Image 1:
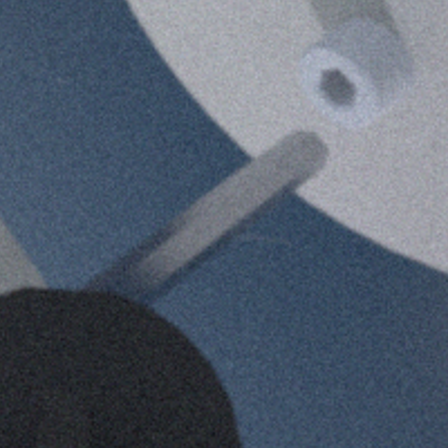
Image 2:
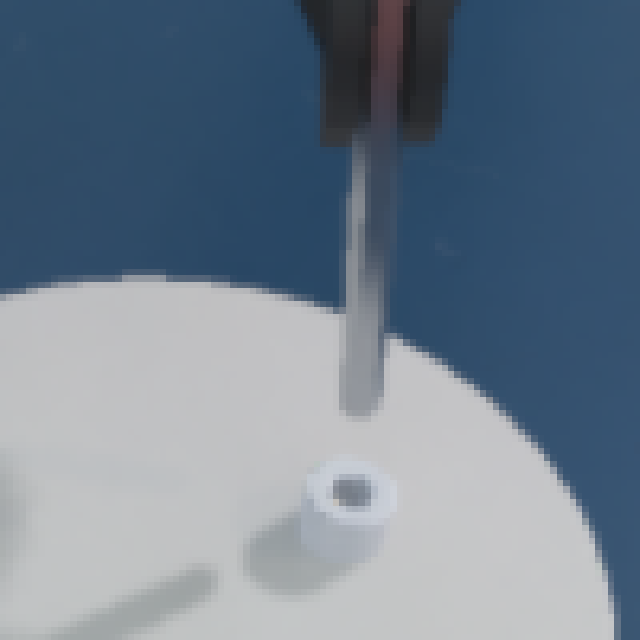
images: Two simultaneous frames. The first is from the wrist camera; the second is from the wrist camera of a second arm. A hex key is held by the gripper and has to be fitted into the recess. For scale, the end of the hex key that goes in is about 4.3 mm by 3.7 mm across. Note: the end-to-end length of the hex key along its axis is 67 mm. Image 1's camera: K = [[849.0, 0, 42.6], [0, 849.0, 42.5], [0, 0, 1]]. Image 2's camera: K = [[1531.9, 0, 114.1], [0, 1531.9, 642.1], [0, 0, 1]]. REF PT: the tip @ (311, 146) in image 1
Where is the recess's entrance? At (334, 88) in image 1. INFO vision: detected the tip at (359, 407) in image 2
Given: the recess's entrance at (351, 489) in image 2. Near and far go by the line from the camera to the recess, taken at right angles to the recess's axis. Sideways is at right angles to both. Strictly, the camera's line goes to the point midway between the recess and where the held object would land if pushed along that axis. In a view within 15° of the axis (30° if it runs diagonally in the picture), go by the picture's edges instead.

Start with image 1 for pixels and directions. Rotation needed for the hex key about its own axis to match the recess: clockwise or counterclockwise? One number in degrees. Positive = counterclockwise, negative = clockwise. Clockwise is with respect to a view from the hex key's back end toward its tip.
+3
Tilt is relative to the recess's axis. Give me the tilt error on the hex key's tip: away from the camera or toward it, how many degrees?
Away from the camera, 7°
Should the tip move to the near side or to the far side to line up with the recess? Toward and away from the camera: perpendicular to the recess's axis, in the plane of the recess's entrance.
far side
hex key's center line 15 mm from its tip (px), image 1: (205, 228)
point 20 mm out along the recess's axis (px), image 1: (188, 191)
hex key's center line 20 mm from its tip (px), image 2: (372, 236)
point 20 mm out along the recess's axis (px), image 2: (386, 342)
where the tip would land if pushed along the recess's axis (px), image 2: (347, 463)
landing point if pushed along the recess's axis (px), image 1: (366, 106)
